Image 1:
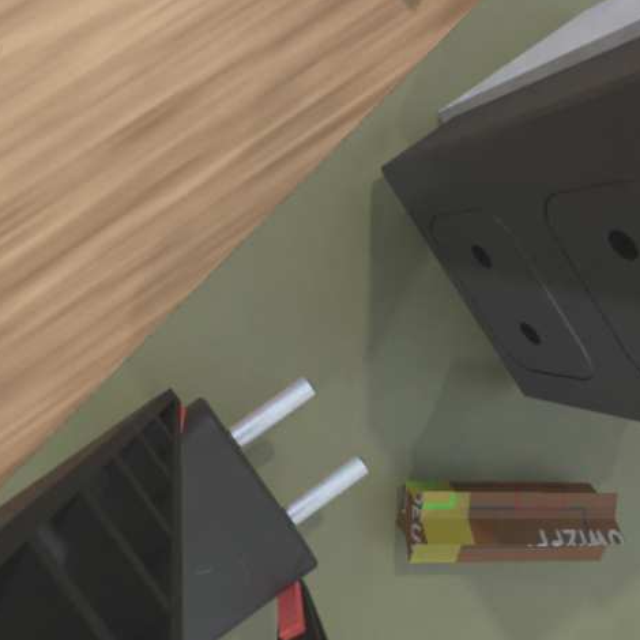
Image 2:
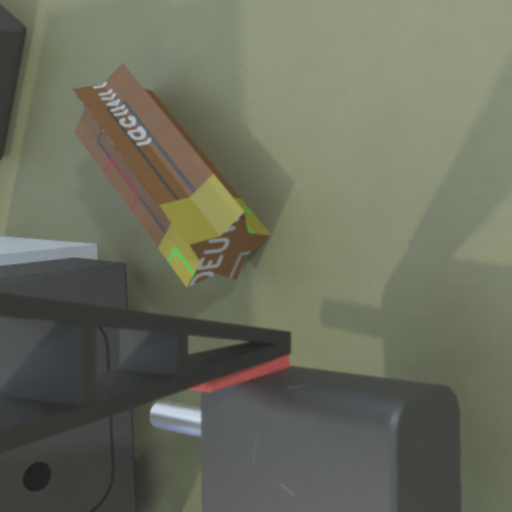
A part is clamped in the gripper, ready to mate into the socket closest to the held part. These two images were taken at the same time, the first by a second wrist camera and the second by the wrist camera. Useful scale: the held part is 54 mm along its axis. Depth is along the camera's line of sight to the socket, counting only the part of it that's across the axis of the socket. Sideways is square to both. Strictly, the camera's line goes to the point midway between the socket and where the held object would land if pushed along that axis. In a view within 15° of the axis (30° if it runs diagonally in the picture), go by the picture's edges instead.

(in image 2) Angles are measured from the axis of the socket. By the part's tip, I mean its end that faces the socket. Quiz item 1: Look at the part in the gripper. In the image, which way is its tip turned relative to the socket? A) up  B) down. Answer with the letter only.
B
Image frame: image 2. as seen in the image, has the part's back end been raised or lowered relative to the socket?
it's been raised.
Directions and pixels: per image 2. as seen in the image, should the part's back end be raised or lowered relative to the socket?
it should be lowered.
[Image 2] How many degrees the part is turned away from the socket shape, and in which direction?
2.8° clockwise
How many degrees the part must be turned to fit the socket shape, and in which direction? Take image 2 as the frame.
2.8° counterclockwise
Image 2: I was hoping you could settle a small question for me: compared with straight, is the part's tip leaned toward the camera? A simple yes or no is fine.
Yes
